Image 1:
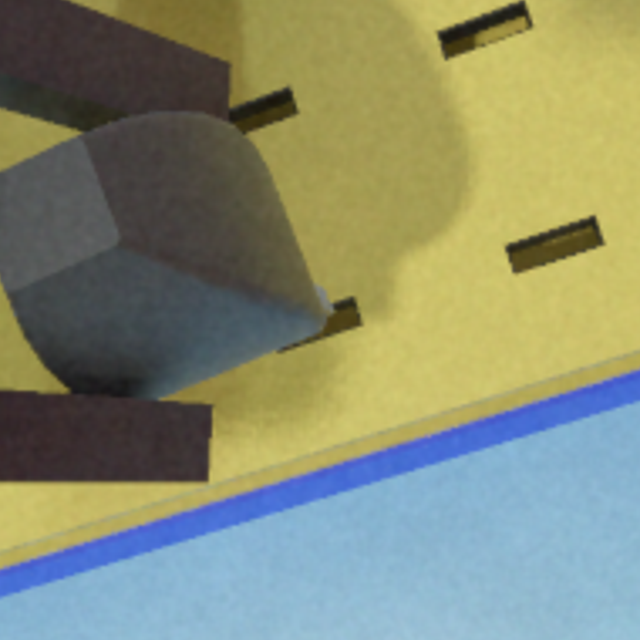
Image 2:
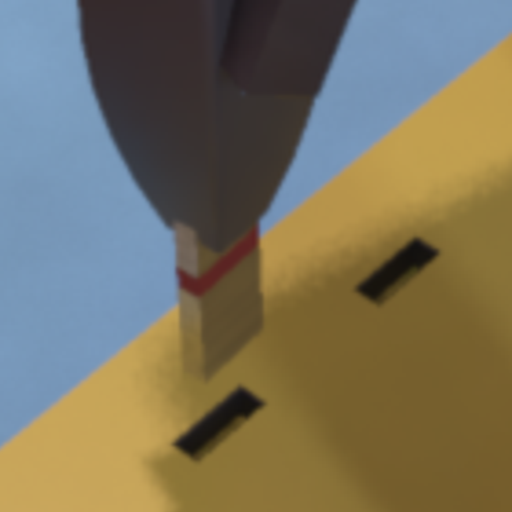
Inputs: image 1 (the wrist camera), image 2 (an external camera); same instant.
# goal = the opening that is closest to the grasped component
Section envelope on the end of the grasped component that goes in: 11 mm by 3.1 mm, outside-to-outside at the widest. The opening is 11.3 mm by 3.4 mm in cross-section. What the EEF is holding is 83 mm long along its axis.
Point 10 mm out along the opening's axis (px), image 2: (218, 364)
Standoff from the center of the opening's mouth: 10.7 mm
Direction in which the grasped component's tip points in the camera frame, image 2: [0.07, 0.83, 0.56]
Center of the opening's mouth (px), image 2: (219, 423)
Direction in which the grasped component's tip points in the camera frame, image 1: [0.23, -0.01, 0.97]
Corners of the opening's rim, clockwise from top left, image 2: (175, 443), (240, 387), (262, 403), (197, 459)
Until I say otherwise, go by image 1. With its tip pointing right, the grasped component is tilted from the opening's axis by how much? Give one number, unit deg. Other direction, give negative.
0
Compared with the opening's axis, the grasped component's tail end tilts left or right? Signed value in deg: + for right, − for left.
0
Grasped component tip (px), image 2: (223, 351)
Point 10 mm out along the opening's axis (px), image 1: (301, 313)
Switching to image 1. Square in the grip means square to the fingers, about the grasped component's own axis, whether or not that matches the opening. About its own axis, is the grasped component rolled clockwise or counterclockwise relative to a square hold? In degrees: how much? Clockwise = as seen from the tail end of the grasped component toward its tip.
Counterclockwise, 25°
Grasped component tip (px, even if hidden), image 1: (290, 319)
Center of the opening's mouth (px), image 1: (315, 324)
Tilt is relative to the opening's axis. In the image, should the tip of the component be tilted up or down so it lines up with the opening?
down
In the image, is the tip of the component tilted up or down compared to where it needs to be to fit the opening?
up
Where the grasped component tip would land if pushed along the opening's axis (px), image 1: (306, 331)
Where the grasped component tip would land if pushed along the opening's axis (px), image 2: (224, 414)
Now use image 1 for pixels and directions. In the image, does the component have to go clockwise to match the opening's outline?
Yes.
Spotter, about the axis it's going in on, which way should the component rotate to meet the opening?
Clockwise
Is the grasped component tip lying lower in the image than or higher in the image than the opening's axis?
Lower
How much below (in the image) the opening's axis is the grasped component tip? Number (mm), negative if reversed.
0.8
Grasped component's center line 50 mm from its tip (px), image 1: (178, 271)
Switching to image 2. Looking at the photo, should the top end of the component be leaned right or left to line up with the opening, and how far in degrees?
Right, 2°
